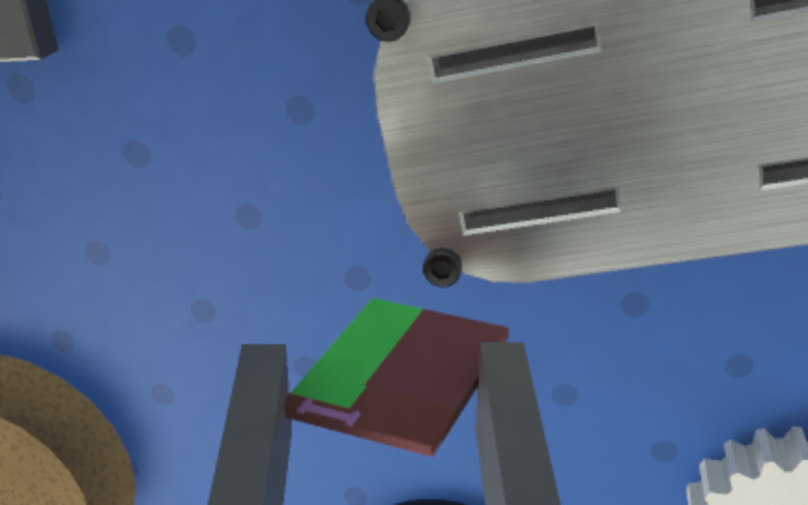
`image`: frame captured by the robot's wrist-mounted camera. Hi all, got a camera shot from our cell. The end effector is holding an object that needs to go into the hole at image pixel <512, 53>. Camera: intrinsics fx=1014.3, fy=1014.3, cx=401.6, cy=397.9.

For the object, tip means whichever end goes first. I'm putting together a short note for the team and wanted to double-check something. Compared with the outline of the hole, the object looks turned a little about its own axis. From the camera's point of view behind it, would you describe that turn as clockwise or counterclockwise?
Clockwise
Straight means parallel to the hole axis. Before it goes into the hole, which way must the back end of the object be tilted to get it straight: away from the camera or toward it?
The back end must be tilted 9° toward the camera.
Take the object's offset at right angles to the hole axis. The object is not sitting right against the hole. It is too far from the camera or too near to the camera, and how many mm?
Too far from the camera, by 41 mm.
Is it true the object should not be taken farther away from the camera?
Yes
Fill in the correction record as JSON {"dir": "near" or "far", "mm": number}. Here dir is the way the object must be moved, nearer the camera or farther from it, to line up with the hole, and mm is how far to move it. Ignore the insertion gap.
{"dir": "near", "mm": 41}
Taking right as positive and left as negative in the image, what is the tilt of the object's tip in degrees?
13°
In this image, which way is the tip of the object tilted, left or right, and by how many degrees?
Right, 13 degrees
